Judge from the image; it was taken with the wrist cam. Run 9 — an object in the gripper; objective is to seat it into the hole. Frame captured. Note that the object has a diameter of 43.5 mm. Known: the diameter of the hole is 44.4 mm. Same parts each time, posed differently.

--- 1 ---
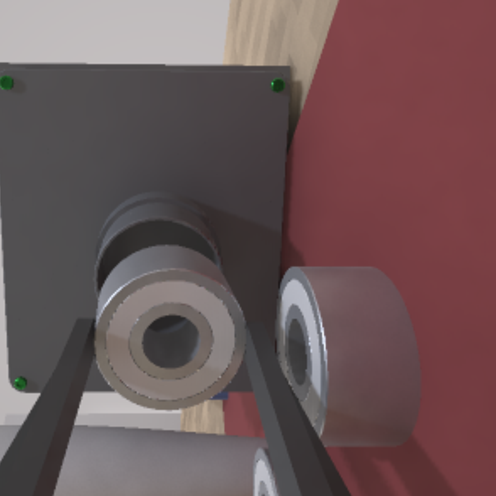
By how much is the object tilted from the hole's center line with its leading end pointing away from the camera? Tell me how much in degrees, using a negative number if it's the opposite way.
0
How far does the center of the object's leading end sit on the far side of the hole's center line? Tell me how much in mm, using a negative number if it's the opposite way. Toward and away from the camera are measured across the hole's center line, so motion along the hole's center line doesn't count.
2.6
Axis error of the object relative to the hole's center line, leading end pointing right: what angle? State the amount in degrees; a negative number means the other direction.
-3

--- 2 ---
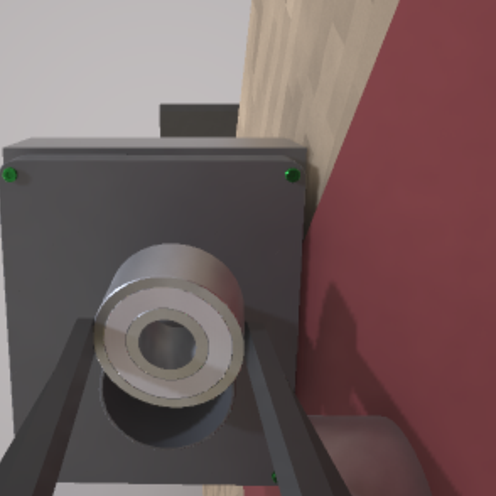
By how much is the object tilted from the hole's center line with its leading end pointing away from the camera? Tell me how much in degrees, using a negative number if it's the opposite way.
-7
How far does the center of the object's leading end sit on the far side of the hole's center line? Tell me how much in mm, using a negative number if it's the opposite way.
-33.0
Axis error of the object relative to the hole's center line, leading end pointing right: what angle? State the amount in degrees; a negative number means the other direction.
7

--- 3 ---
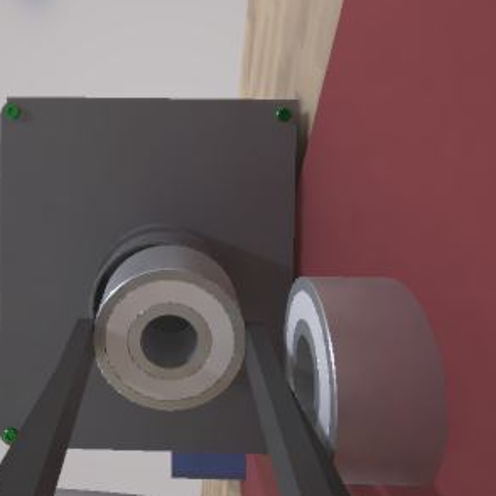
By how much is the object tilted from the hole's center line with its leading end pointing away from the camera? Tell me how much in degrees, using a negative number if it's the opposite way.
-9
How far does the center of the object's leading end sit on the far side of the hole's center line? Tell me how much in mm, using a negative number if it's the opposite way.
-2.0
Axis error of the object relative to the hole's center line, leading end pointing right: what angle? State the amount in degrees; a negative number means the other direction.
-1

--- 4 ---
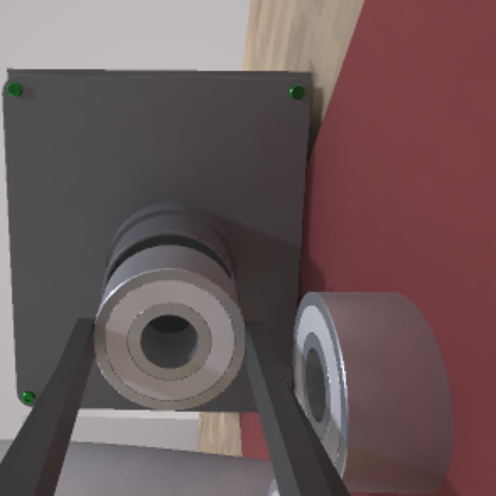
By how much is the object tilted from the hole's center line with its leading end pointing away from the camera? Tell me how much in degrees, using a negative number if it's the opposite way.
0
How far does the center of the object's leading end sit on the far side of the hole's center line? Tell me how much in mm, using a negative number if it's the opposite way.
0.0
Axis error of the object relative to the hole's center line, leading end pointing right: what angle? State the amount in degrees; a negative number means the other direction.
0

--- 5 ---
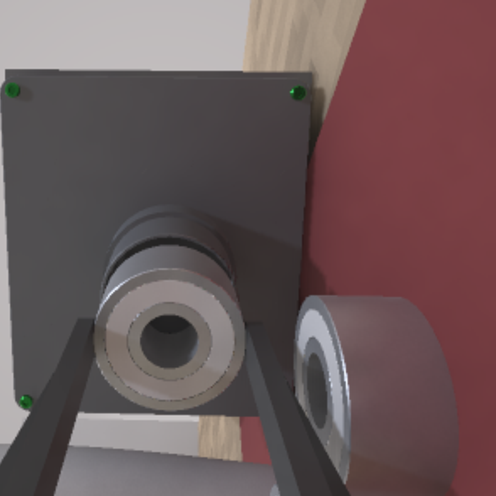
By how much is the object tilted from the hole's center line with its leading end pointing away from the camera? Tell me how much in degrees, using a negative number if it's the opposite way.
0
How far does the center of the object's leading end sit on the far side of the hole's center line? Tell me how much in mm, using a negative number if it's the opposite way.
0.0
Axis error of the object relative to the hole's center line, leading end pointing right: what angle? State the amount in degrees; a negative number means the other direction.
0

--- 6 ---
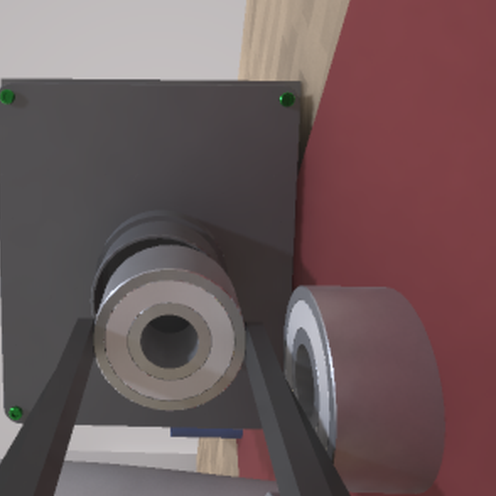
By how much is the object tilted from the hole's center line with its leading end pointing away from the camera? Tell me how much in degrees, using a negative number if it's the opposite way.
-4
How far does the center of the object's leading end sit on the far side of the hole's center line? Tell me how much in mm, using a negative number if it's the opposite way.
-0.3

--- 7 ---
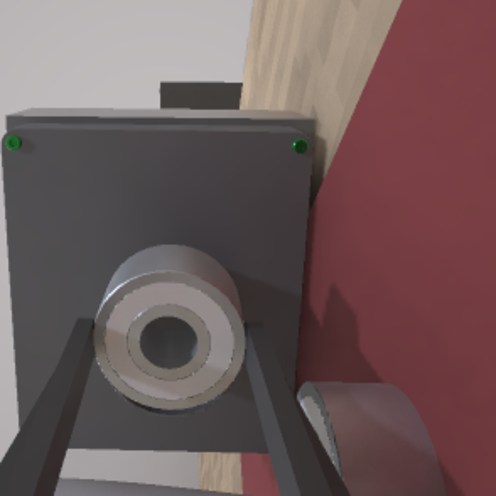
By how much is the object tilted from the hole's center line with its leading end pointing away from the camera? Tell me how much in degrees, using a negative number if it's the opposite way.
0
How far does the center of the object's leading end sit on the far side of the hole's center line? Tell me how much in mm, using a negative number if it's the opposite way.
-21.8
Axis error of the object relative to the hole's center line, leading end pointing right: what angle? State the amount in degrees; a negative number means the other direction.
2

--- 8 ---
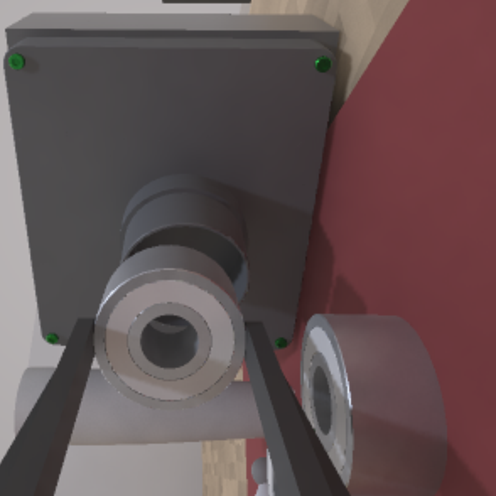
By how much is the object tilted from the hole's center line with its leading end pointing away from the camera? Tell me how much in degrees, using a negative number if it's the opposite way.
16
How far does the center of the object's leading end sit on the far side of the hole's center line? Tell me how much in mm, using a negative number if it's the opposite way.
-1.6
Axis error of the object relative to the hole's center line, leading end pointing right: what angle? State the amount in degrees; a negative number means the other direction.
0
